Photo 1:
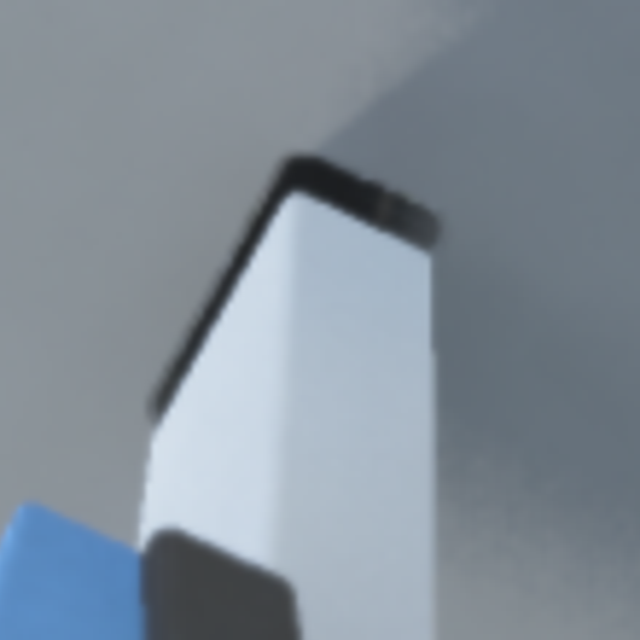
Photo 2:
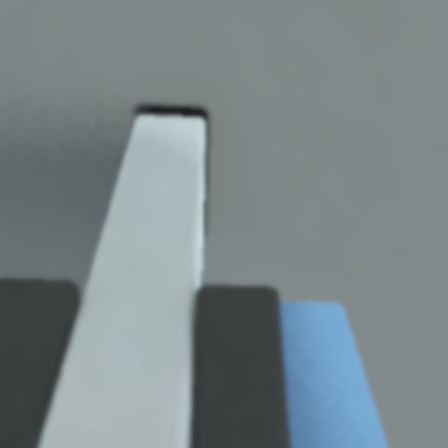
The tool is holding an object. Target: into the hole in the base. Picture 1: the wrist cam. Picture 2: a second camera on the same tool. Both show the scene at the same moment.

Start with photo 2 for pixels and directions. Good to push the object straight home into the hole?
Yes. It's lined up and straight, so push it straight in.
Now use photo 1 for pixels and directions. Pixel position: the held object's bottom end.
(289, 355)
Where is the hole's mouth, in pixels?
(295, 321)
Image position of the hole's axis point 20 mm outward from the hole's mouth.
(280, 518)
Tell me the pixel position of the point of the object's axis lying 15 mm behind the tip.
(279, 505)
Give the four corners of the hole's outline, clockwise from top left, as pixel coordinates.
(294, 148), (449, 223), (296, 487), (146, 417)
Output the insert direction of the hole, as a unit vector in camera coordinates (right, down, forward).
[0.10, -0.40, 0.91]
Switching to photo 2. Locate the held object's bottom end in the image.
(169, 185)
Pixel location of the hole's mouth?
(170, 176)
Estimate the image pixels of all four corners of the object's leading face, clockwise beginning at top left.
(135, 115), (205, 118), (202, 250), (136, 248)
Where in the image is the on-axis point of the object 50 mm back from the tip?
(135, 417)
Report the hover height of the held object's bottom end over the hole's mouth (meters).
0.004 m
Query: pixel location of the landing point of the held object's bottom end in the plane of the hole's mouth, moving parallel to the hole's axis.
(171, 175)
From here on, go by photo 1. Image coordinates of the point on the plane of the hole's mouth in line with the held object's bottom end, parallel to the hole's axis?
(292, 323)
